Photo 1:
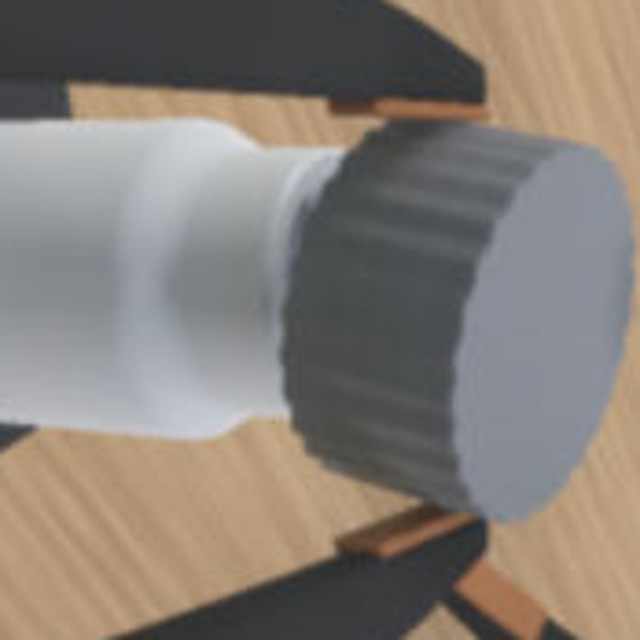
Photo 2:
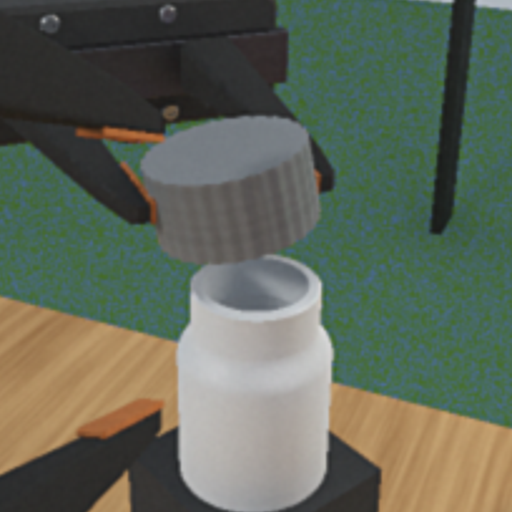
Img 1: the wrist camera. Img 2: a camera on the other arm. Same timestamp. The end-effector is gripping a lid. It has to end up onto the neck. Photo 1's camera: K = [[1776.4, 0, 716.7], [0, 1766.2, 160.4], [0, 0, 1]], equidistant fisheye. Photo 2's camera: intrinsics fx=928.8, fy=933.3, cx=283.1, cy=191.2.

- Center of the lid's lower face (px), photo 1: (388, 296)
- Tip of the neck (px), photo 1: (338, 284)
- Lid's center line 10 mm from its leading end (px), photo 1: (481, 319)
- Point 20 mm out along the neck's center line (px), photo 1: (522, 290)
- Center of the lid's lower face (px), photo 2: (239, 222)
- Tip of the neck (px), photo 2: (256, 283)
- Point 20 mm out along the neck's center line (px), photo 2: (257, 195)
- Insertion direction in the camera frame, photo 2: [-0.02, 0.91, 0.41]
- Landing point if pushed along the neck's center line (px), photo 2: (239, 265)
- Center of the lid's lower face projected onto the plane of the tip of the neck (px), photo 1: (295, 292)

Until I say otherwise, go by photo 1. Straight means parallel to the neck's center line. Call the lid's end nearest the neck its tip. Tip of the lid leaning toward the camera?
No

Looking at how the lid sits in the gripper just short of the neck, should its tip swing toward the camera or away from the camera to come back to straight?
Its tip should swing 3° toward the camera.

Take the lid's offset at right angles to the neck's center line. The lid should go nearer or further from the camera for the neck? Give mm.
Further, 9 mm.

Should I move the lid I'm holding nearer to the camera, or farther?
I should move it farther.

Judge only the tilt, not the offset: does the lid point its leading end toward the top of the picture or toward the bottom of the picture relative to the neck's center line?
Up

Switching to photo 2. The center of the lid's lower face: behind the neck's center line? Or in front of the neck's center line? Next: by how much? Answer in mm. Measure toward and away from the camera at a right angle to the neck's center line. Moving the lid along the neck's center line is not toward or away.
8 mm behind
